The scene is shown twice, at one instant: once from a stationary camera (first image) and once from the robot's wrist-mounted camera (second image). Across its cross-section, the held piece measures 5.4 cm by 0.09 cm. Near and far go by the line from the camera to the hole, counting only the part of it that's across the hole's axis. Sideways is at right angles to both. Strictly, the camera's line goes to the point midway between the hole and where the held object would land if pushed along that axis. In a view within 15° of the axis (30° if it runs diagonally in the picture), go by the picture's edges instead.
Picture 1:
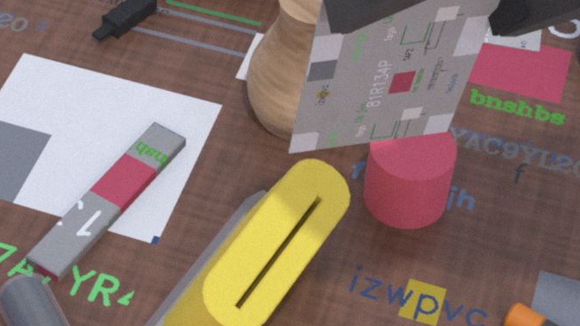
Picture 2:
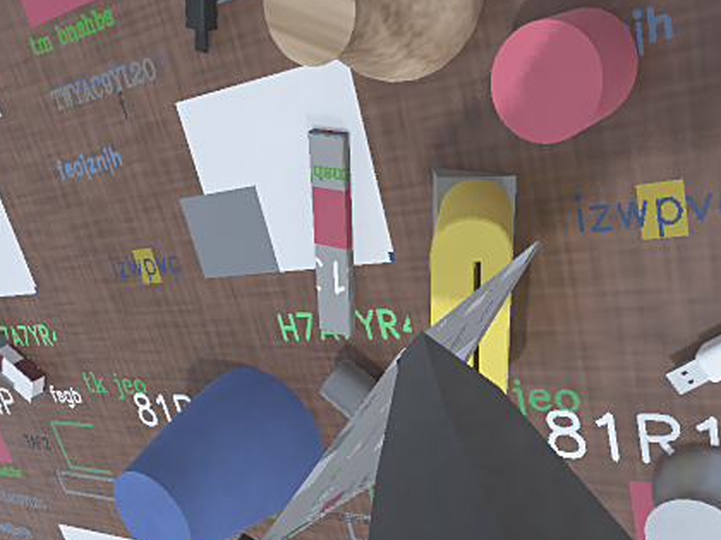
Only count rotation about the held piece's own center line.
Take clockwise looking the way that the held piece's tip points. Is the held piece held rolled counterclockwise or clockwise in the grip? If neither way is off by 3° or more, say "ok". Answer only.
Clockwise

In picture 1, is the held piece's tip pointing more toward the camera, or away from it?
Away
